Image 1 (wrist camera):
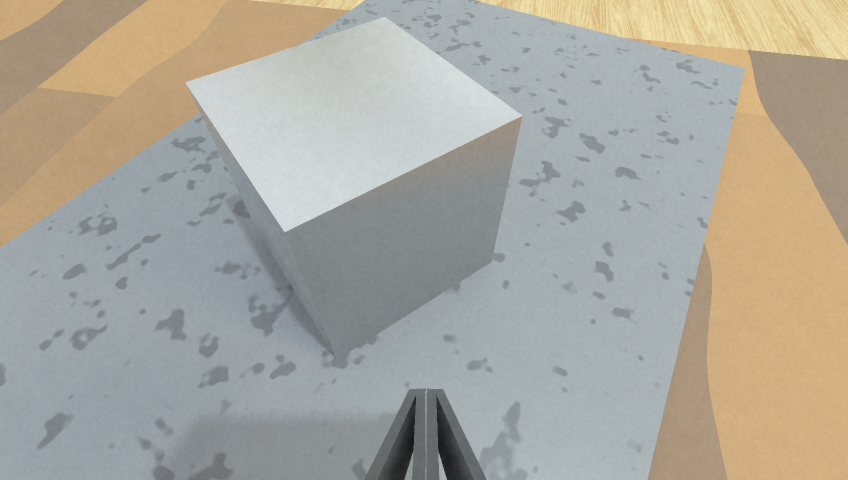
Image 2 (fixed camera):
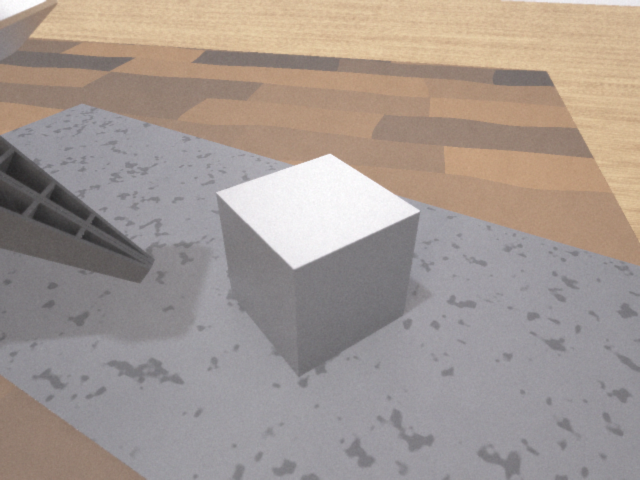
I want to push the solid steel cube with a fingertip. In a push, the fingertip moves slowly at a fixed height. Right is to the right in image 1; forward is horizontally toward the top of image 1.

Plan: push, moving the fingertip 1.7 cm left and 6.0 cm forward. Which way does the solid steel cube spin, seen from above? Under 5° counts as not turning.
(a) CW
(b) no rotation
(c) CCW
b

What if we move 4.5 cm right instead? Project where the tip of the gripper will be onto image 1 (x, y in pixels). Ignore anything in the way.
(651, 411)
